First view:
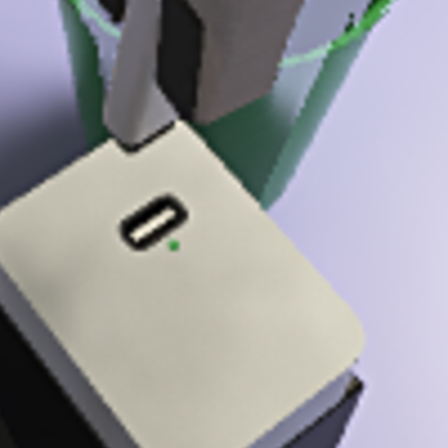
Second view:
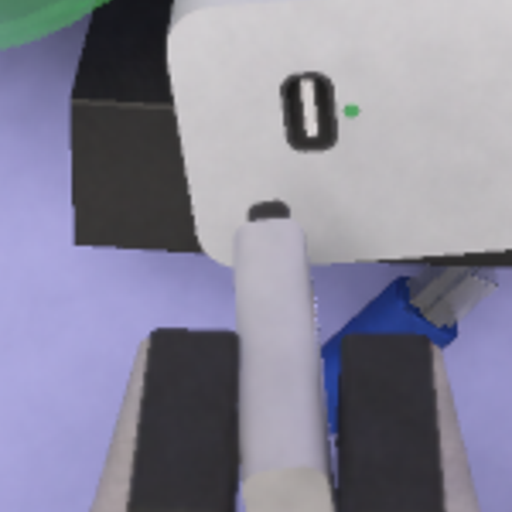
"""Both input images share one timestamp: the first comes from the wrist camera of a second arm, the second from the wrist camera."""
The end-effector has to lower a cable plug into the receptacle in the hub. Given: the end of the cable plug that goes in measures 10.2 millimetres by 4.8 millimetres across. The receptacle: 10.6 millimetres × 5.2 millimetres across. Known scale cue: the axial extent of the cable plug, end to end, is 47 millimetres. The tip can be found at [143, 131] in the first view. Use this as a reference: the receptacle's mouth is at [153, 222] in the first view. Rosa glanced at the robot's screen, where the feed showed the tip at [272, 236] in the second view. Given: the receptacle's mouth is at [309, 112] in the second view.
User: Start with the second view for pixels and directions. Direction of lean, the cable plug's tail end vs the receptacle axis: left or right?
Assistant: Right
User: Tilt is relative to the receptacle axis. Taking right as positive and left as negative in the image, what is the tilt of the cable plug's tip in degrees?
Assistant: -3°
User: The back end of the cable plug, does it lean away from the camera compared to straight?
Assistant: No
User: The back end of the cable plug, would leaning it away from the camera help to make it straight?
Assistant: Yes
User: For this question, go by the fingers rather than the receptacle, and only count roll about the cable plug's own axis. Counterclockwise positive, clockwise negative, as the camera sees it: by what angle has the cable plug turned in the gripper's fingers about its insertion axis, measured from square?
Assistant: 9°
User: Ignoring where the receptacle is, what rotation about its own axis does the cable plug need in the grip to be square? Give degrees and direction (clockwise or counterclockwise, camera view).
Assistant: 9° clockwise
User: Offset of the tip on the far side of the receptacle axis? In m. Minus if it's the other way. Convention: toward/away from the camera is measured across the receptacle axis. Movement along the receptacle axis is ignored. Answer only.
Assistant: 0.0007
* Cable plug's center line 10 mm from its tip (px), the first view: [152, 99]
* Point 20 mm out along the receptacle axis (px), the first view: [159, 164]
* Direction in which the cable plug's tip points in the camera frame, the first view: [-0.14, 0.57, 0.81]
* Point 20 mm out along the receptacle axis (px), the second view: [308, 207]
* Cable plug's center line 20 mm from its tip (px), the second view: [280, 345]
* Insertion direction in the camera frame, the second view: [0.00, -0.47, 0.89]
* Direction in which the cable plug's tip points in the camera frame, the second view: [-0.06, -0.40, 0.91]
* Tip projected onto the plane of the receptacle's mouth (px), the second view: [277, 117]
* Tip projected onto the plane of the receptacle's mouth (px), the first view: [137, 205]
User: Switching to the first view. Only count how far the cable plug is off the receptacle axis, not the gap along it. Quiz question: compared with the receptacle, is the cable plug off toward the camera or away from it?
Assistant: Away from it
